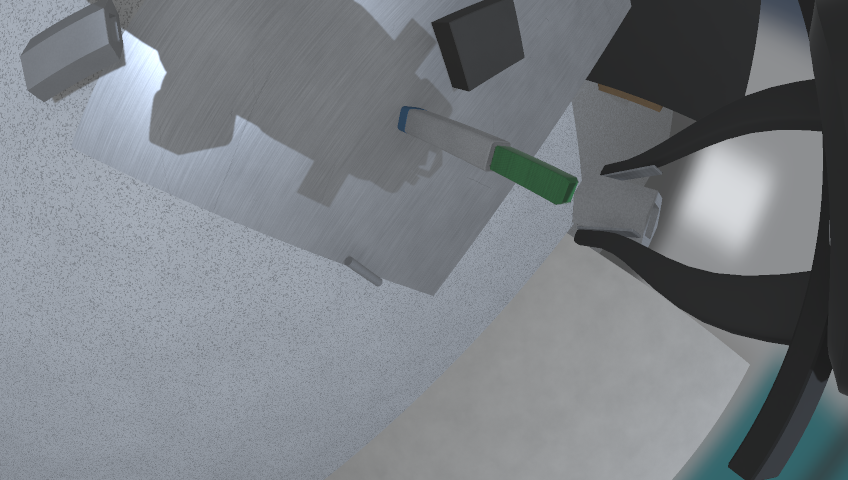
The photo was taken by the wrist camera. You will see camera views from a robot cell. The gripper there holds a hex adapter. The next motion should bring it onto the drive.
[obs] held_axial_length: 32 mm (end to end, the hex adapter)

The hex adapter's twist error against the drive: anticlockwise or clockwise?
The twist error is clockwise.

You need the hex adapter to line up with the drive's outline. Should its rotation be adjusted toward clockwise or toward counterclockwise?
It should be adjusted toward counterclockwise.

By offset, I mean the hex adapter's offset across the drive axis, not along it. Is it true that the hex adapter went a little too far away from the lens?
Yes

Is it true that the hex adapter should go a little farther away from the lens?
No

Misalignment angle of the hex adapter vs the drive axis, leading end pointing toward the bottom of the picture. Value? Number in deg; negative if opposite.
11

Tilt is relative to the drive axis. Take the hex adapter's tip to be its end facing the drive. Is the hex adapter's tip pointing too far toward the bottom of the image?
Yes

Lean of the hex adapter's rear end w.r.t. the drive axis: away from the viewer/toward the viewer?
Toward

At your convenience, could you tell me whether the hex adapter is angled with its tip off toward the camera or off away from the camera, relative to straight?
Away
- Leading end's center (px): (585, 200)
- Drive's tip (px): (570, 192)
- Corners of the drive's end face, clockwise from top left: (569, 181), (579, 181), (570, 202), (560, 204)
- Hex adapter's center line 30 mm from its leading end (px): (648, 220)
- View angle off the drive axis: 68°
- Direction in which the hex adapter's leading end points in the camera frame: [-0.58, -0.32, 0.75]
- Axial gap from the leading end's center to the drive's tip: 6 mm
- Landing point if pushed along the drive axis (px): (573, 193)
